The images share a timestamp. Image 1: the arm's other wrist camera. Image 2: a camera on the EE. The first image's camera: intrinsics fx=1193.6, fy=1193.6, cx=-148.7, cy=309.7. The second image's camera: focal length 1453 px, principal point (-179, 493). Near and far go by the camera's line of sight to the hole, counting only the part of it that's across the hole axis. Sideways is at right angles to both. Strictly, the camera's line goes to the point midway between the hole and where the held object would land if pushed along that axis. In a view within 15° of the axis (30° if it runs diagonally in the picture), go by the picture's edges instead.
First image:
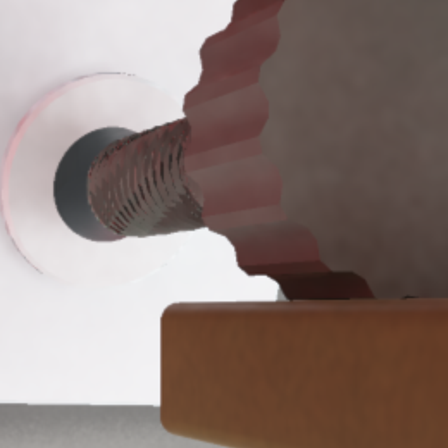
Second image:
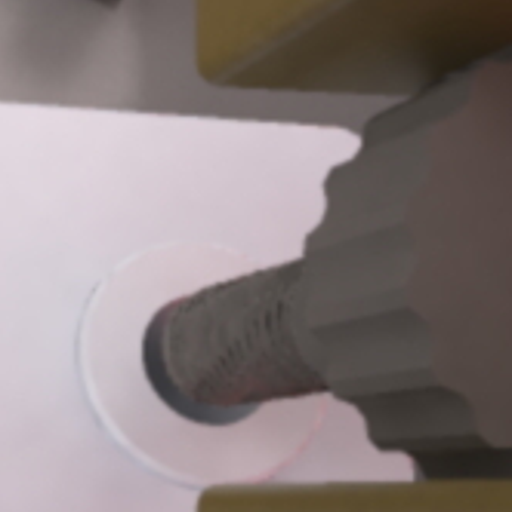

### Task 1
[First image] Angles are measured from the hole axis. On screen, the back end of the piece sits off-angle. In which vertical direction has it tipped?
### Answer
Up

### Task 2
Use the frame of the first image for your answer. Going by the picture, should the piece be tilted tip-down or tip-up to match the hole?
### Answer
tip-up

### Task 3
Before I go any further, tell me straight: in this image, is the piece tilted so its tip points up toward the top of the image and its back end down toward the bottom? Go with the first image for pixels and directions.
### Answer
No

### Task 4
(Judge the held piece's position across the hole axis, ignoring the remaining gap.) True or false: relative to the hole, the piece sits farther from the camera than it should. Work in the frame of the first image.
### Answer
True

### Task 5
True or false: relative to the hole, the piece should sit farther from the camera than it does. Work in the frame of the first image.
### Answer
False

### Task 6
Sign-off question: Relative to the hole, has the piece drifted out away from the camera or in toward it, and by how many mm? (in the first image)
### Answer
Out away from the camera, 0.6 mm
